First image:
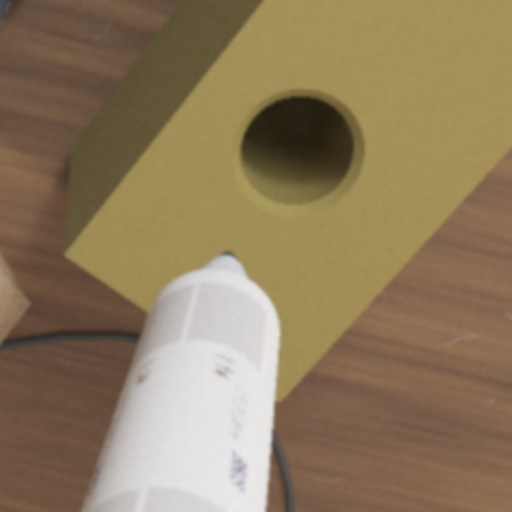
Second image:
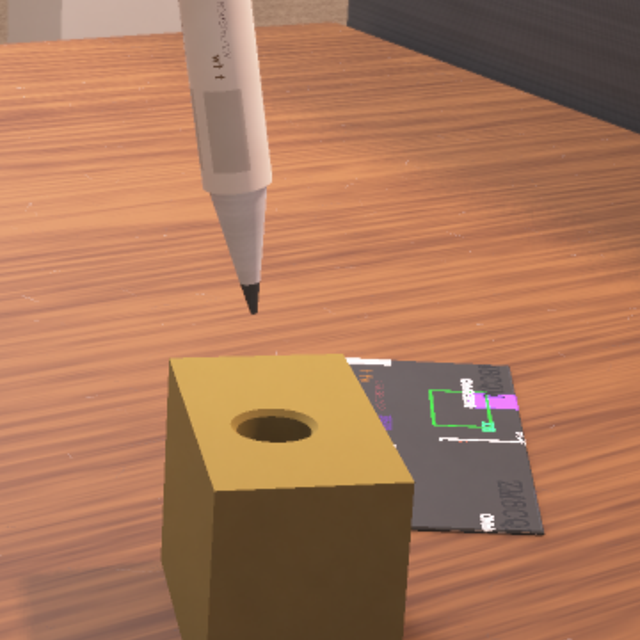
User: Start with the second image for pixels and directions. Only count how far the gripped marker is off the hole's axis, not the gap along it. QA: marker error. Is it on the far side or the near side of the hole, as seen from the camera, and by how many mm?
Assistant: Near side, 13.7 mm
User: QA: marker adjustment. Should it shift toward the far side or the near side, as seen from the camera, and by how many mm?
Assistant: Far side, 13.7 mm
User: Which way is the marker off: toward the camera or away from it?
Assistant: Toward the camera, 13.7 mm.
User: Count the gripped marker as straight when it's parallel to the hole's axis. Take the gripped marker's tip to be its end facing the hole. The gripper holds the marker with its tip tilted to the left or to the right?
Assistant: The tip is tilted to the right.
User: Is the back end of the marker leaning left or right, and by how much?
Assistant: Left, 9.4°
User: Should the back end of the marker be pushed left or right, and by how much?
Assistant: Right, 9.4°
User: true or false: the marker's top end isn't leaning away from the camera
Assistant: true
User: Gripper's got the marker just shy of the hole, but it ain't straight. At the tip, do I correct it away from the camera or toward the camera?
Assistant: Toward
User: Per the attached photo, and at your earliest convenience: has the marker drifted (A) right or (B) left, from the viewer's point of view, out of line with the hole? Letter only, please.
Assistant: B
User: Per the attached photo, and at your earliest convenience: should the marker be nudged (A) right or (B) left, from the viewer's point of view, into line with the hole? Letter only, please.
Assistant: A
